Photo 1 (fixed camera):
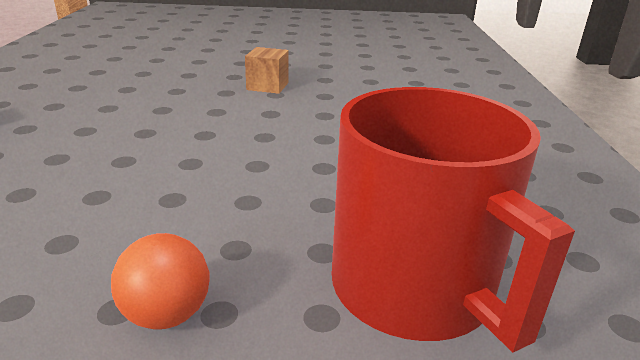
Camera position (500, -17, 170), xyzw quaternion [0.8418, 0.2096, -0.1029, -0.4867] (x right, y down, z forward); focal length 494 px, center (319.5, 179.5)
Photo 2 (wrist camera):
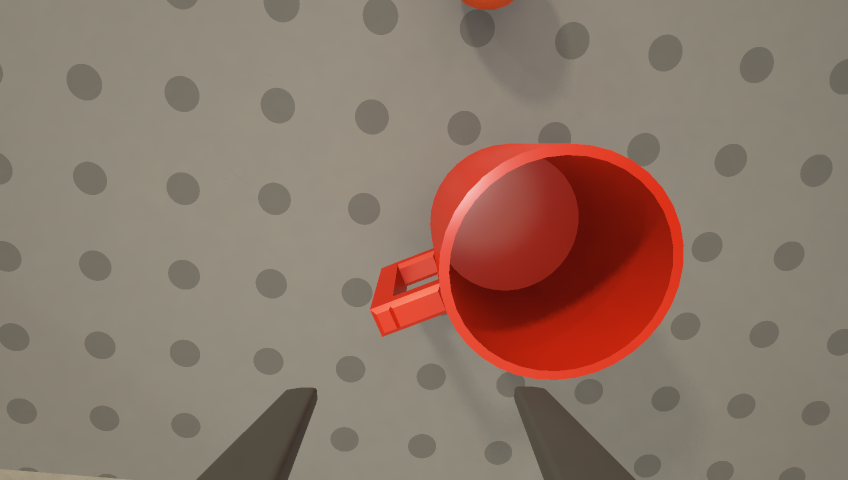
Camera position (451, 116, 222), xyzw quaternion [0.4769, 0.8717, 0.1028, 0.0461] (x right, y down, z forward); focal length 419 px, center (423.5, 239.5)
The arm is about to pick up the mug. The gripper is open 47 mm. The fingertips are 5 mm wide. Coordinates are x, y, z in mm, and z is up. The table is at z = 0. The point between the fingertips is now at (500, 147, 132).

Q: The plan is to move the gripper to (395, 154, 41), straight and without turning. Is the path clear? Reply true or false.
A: false

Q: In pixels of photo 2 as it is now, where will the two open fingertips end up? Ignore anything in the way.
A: (510, 78) and (624, 79)

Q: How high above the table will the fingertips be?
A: 41 mm

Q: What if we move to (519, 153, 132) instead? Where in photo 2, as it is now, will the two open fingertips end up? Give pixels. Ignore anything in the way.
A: (296, 465) and (485, 463)

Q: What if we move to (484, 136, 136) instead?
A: (303, 326) and (516, 325)

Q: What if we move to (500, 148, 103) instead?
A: (343, 340) and (495, 339)

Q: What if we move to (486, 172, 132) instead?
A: (433, 401) and (627, 400)
